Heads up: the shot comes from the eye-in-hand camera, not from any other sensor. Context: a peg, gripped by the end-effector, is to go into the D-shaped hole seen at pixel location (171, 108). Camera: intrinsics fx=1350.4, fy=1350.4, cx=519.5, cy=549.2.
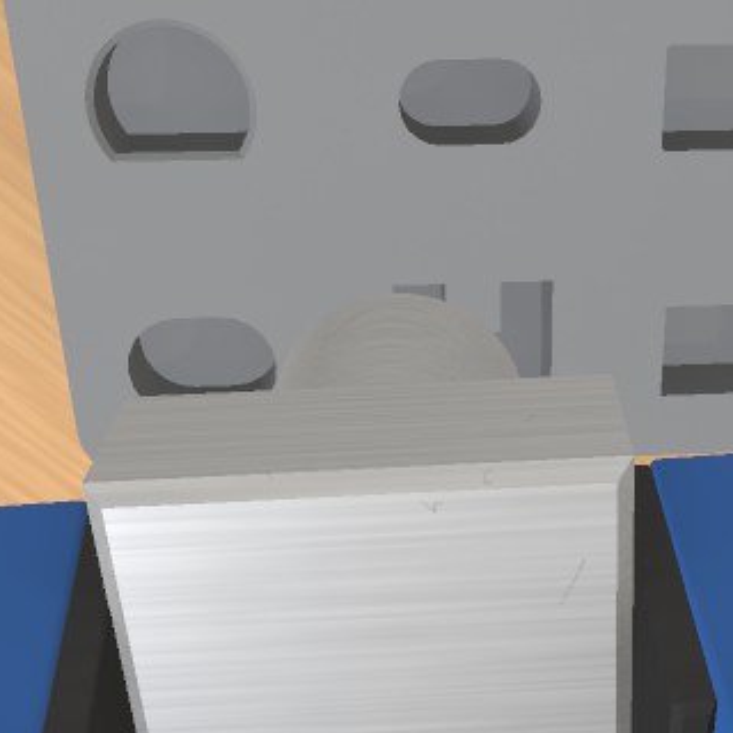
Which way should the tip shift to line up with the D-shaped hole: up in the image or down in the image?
Up

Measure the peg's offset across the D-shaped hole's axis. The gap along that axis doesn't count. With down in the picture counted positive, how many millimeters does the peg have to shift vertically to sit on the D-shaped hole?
-6.5 mm

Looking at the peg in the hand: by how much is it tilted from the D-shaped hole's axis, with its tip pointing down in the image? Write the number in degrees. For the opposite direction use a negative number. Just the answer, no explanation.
0
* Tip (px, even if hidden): (401, 407)

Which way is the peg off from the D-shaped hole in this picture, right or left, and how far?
Right, 28.0 mm

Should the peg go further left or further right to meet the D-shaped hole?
left
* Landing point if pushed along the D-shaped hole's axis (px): (381, 151)
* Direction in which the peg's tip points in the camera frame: [-0.05, -0.49, 0.87]
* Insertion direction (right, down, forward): [-0.11, -0.49, 0.87]
